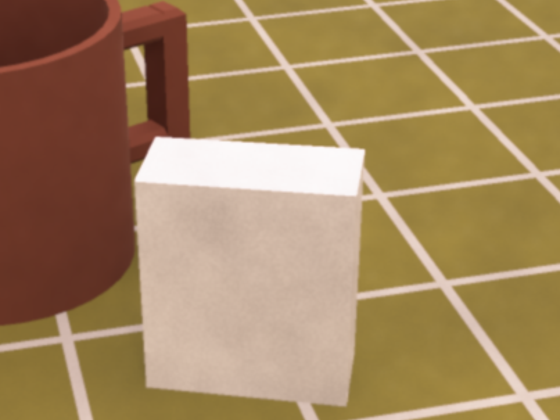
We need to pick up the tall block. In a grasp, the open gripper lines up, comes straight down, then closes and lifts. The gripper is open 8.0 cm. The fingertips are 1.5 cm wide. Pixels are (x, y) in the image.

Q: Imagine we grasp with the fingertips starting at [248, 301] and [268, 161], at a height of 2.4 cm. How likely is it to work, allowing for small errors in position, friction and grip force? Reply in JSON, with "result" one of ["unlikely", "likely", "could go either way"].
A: {"result": "unlikely"}
